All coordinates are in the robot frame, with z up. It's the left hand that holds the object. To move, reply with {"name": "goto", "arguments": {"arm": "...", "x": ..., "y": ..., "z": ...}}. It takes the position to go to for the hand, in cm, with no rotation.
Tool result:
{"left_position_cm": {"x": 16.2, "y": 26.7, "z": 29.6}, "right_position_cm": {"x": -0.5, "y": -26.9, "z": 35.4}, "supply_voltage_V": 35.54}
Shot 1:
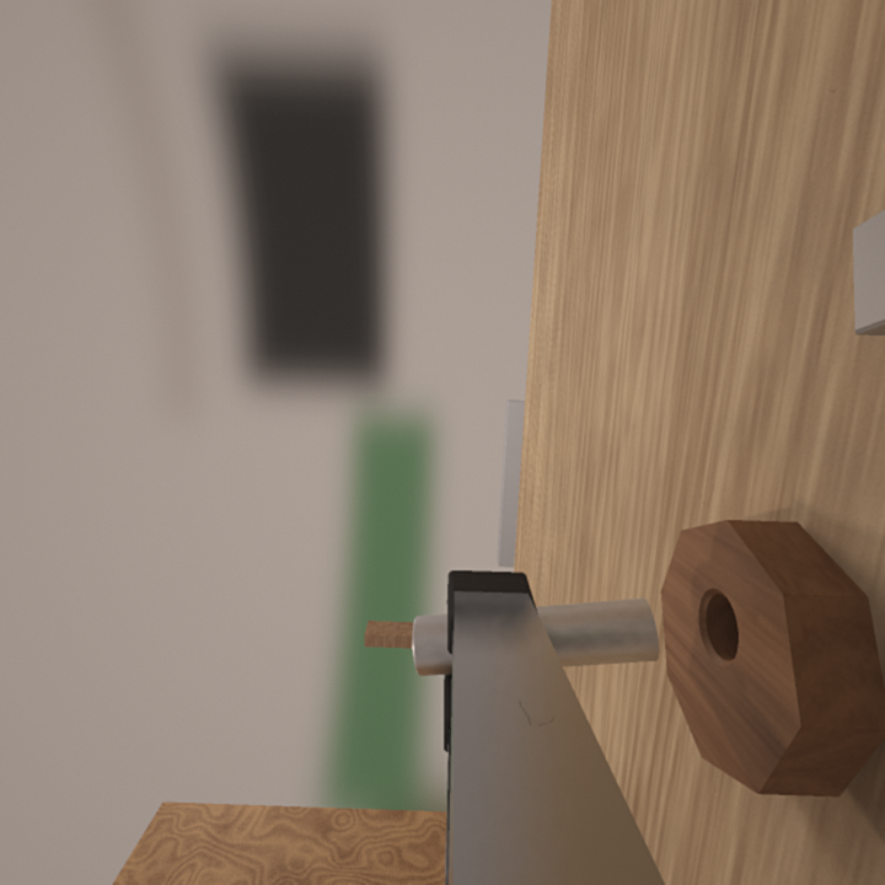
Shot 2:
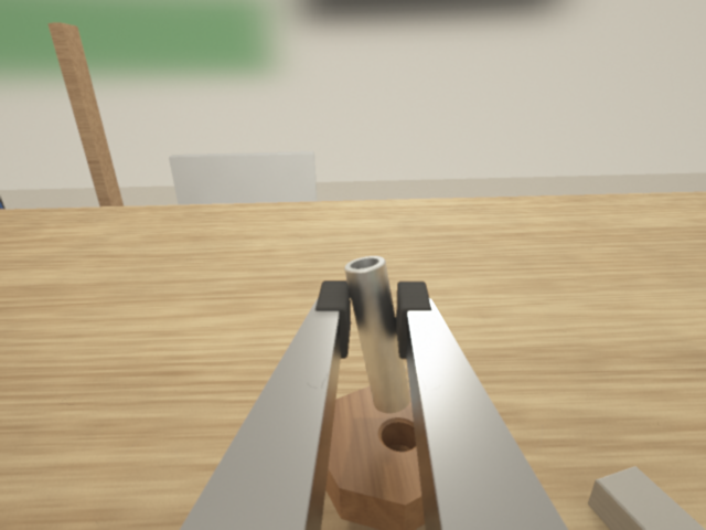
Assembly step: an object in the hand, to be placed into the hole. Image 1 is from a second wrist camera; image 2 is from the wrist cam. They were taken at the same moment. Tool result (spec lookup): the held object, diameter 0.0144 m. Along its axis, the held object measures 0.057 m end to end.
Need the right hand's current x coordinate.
-0.5 cm
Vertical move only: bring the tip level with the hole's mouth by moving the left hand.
{"name": "goto", "arguments": {"arm": "left", "x": 16.2, "y": 26.7, "z": 28.2}}
